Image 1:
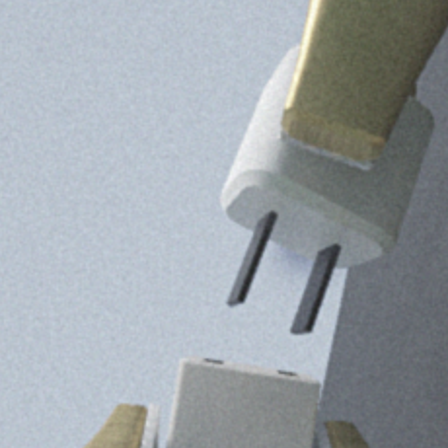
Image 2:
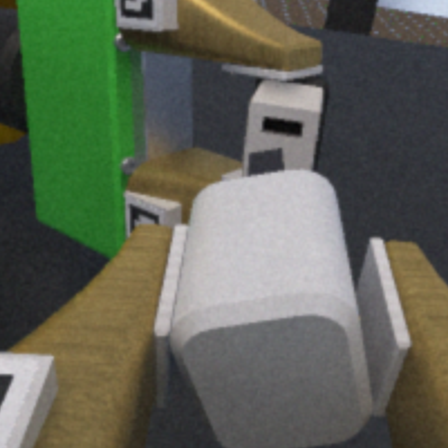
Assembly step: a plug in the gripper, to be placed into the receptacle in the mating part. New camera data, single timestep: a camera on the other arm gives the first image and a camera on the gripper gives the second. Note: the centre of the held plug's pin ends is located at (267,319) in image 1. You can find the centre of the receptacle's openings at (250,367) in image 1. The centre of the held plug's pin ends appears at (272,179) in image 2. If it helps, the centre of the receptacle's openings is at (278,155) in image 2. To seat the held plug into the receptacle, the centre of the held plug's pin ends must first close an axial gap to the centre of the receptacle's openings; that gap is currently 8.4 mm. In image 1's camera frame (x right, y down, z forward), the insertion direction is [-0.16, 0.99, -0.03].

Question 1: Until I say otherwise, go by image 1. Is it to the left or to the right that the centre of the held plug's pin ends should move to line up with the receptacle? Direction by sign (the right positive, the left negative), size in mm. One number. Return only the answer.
-2
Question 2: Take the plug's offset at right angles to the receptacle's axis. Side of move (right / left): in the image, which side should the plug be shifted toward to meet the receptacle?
Left
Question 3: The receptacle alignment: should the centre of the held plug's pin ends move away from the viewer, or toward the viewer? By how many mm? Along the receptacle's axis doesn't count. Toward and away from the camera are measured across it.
0 mm
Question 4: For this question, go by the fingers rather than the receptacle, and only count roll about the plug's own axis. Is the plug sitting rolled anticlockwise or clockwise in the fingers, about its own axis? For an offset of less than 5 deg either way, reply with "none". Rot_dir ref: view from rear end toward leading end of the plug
anticlockwise
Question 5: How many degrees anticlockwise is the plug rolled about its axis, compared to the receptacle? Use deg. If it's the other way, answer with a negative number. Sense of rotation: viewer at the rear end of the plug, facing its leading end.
17.1
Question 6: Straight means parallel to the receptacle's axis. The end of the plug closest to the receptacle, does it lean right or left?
It leans left.
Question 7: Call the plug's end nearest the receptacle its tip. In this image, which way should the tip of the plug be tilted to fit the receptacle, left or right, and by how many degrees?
Right, 11.0 degrees
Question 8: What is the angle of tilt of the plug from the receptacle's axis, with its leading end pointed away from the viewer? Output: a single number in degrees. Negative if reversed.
-9.6
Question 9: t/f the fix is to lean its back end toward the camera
true
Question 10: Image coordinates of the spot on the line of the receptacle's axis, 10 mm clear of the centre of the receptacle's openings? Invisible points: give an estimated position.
(259,309)
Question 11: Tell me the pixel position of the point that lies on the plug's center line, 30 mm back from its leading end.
(323,167)
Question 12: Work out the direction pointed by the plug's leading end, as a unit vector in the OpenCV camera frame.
[-0.35, 0.92, -0.17]
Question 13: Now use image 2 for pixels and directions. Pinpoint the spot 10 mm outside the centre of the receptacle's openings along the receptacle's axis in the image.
(272,175)
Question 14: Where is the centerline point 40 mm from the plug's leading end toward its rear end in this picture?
(277,366)
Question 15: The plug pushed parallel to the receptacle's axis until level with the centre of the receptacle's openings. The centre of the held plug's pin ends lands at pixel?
(277,163)
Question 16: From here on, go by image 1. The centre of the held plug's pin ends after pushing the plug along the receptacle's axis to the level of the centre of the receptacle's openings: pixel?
(259,368)
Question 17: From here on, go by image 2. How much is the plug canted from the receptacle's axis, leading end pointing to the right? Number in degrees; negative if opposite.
-10.6
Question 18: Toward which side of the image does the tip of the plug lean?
Left
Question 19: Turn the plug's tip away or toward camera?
away
